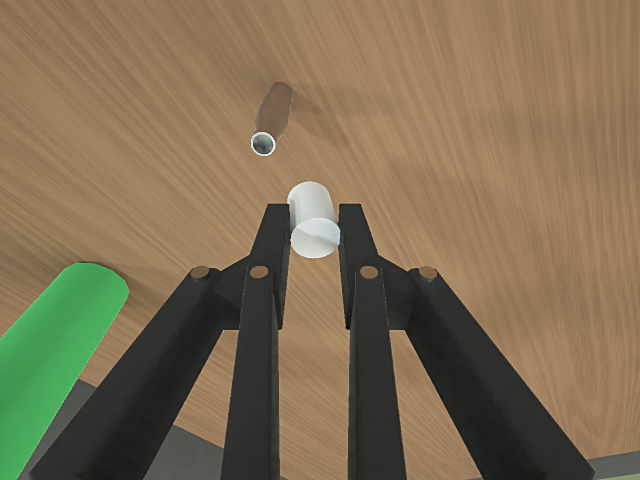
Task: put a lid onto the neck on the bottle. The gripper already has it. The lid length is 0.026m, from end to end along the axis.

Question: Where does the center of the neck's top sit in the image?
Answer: (263, 144)
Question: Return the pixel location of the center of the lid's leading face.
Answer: (308, 200)
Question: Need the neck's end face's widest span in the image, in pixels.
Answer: 26 px
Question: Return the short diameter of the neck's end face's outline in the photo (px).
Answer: 23 px
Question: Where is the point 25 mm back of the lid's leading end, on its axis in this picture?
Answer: (315, 237)
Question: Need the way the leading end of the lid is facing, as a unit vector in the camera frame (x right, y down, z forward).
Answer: [-0.12, -0.61, 0.78]
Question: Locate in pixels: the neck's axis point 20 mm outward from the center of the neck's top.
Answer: (257, 160)
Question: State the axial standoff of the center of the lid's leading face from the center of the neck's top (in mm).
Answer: 44 mm
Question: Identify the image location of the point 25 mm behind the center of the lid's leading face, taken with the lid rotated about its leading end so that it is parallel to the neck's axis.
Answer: (307, 237)
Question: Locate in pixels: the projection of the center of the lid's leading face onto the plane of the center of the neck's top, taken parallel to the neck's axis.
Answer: (310, 157)
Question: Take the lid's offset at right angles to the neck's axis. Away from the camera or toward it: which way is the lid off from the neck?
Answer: away
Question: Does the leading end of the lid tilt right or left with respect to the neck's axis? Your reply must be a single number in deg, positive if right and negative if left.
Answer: -6
